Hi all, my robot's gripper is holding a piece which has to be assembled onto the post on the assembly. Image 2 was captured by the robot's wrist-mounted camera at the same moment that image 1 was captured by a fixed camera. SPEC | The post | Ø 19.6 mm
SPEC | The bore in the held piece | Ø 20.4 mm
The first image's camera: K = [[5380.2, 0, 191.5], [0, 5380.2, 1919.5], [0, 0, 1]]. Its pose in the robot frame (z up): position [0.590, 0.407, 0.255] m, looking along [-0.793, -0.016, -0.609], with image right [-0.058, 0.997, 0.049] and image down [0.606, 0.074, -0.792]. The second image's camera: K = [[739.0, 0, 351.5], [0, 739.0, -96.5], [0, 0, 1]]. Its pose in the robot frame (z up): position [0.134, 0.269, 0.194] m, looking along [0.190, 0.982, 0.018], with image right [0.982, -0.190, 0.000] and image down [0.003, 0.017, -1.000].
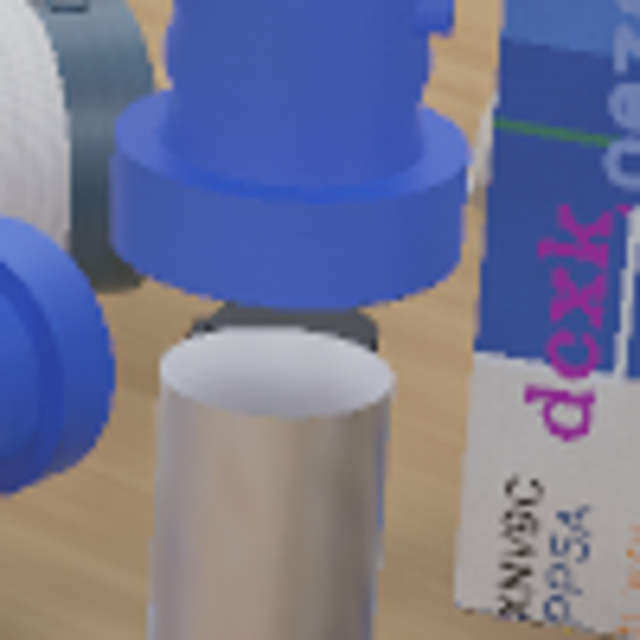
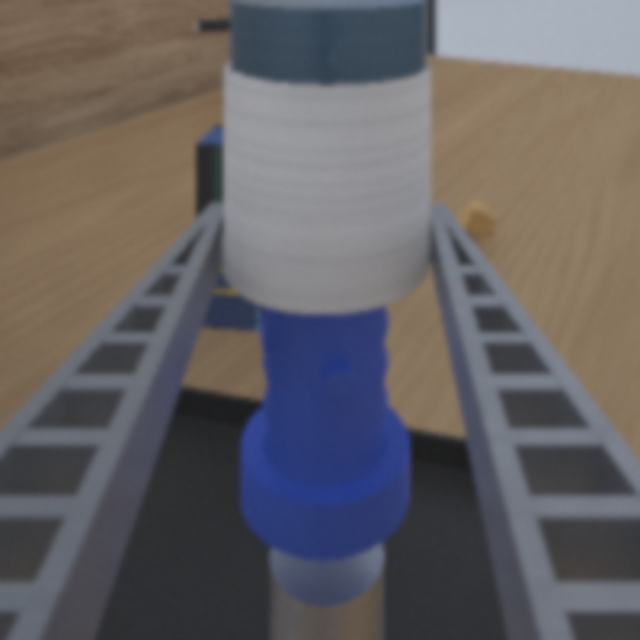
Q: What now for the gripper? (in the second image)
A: It's lined up and straight, so guide it straight on.
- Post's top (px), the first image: (276, 372)
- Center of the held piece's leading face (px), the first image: (285, 244)
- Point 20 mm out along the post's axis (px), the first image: (291, 134)
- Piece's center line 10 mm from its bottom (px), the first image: (293, 124)
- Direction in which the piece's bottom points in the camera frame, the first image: [-0.05, 0.79, 0.61]
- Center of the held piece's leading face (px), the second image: (325, 490)
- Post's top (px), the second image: (327, 553)
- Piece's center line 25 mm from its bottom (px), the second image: (326, 344)
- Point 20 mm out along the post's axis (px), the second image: (327, 436)
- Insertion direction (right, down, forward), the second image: [0.00, 1.00, -0.02]
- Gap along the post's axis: 10.8 mm
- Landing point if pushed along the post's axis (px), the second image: (325, 553)
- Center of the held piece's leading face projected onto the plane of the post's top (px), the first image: (277, 371)
